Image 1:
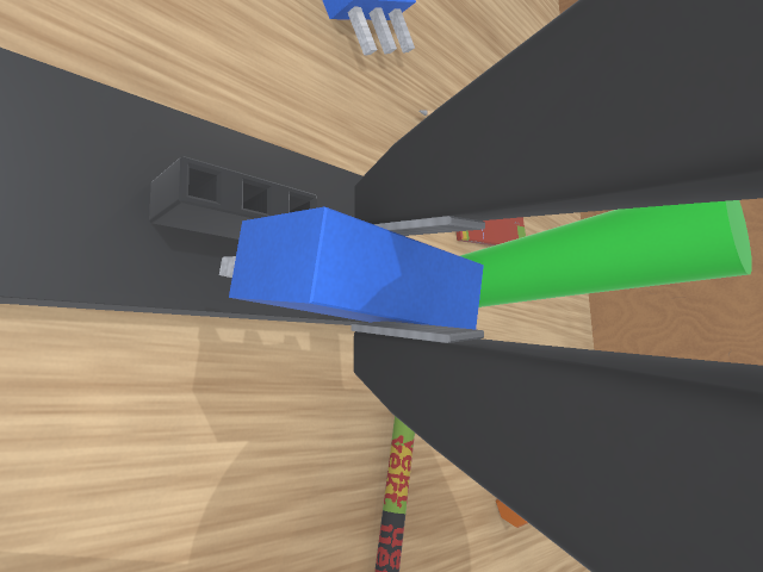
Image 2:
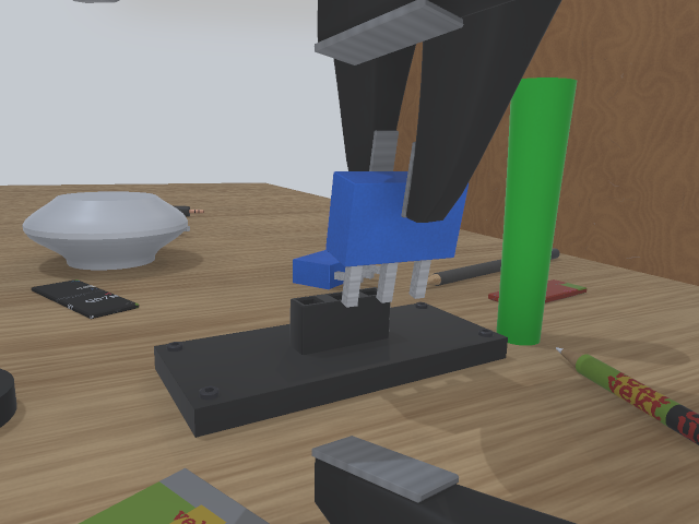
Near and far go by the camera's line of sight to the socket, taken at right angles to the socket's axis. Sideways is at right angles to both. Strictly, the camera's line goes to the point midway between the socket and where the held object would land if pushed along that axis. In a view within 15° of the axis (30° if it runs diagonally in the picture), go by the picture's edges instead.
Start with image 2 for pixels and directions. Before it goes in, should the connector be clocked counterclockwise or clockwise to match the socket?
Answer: counterclockwise
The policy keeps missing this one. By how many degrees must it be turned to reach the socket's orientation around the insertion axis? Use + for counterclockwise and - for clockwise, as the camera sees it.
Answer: 4°
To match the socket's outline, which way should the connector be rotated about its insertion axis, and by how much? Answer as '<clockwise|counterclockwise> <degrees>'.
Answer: counterclockwise 4
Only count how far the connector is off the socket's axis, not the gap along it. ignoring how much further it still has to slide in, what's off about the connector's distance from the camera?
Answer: it's too close
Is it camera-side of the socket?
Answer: Yes.
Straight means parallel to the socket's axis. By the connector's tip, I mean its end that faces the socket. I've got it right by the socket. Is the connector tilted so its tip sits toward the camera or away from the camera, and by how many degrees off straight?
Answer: Tip away from the camera, 9°
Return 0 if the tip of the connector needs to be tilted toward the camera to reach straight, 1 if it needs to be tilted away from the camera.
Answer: 0
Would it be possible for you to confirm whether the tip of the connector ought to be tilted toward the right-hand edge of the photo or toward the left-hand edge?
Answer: It ought to be tilted toward the right-hand edge.
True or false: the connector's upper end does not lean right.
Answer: false
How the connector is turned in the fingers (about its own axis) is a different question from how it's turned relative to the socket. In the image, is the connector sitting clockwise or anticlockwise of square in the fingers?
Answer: clockwise
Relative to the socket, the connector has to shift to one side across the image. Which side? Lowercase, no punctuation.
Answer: left
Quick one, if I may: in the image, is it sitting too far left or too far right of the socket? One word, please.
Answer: right
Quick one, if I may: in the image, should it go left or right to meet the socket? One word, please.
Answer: left
